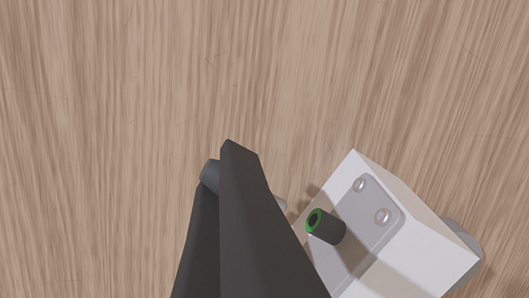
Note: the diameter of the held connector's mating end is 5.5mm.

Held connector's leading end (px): (284, 208)
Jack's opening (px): (313, 219)
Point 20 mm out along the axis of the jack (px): (269, 196)
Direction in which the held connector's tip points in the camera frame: [0.84, 0.45, 0.28]
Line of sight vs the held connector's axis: 66.2 deg
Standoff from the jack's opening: 14.2 mm
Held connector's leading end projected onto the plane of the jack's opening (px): (315, 224)
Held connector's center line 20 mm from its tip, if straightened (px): (237, 182)
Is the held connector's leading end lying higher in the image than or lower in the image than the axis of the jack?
Lower
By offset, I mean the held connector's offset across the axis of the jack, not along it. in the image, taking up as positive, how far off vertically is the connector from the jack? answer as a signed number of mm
-1.2 mm
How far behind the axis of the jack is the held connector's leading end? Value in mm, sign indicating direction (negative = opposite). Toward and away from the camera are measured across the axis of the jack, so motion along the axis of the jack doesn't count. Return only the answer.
-3.3
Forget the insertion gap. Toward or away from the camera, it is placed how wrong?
Too much toward the camera
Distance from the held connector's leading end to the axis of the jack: 3.5 mm
